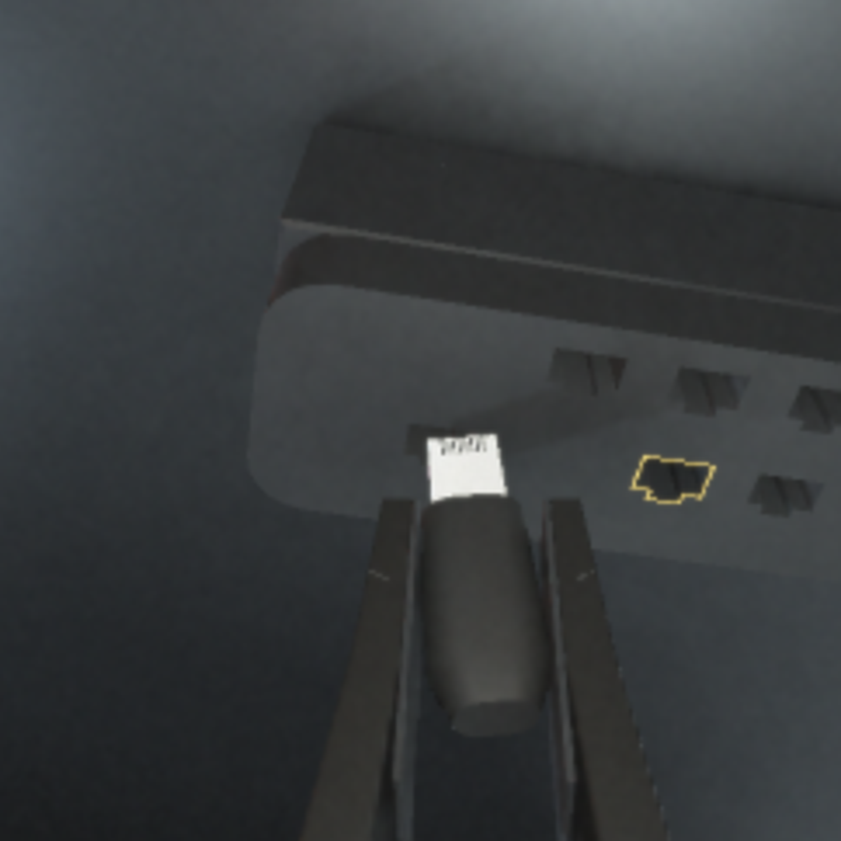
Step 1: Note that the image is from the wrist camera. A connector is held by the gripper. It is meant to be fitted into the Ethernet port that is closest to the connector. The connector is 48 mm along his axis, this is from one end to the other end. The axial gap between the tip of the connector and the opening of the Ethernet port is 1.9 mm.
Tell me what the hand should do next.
Swing the connector's rear end 6° to the left, pivoting on its tip. Twist it 11° clockwise, as seen from its rear end. Move the connector 3.7 mm to the left. Then slide it straight in.
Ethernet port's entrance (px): [440, 443]
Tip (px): [461, 450]
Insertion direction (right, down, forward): [0.01, -0.48, 0.88]
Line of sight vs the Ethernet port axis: 43°
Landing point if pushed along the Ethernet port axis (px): [461, 442]
